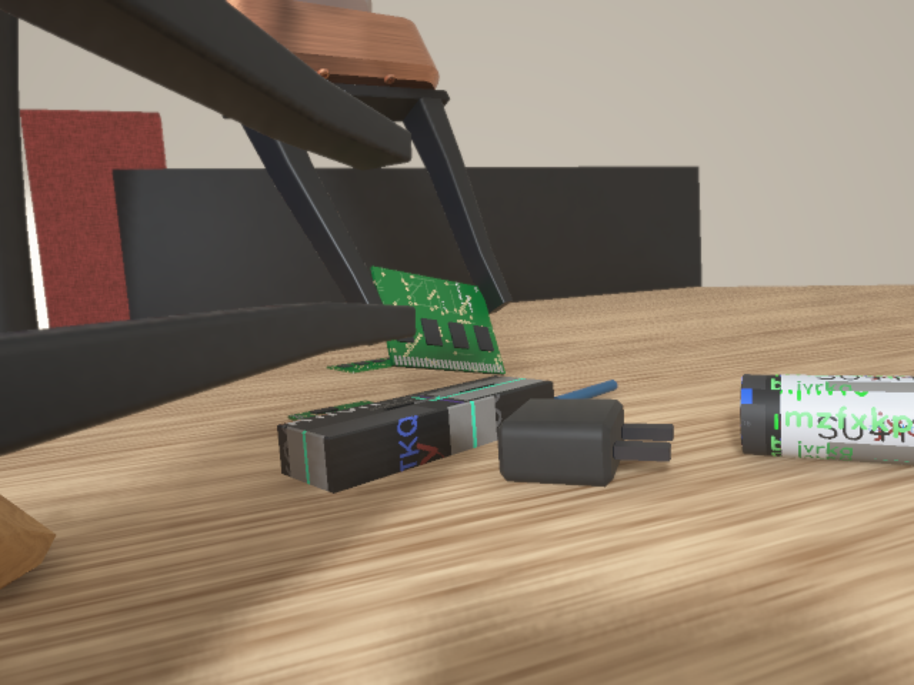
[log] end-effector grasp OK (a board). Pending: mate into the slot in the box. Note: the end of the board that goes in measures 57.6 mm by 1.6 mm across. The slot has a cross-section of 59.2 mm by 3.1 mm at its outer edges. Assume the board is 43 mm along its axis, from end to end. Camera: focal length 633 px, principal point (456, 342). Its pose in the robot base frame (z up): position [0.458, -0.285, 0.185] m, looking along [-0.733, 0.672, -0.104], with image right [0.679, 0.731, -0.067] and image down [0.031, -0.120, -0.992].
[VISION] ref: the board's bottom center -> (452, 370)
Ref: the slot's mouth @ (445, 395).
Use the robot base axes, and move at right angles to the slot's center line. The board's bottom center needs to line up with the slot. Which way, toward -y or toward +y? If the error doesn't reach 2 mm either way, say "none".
-y

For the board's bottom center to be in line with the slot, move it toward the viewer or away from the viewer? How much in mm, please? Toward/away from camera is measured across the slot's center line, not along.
Unclear from this view: probably between 8.0 mm toward and 5.0 mm away. A closer look or another angle would help.

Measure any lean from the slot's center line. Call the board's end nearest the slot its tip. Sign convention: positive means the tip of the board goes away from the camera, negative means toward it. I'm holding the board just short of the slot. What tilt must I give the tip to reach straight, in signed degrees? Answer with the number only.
30

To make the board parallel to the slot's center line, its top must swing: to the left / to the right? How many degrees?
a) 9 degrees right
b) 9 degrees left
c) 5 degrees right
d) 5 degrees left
a

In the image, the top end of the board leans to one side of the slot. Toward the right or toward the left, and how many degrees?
Toward the left, 9°

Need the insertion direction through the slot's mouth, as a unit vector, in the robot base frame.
[0.00, 0.00, -1.00]

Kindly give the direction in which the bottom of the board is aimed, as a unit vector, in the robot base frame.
[0.48, -0.20, -0.86]

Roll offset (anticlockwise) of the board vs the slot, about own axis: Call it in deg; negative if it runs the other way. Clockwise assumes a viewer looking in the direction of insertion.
0

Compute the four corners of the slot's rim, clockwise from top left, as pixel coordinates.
(382, 409), (494, 383), (499, 383), (387, 410)

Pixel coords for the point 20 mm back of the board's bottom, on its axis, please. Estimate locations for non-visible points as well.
(441, 326)

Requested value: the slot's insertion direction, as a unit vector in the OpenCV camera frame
[0.07, 0.99, 0.10]

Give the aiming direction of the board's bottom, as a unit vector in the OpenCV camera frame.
[0.23, 0.89, -0.40]

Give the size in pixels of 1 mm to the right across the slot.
2.5

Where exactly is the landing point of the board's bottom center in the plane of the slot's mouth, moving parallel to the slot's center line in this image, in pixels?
(454, 393)
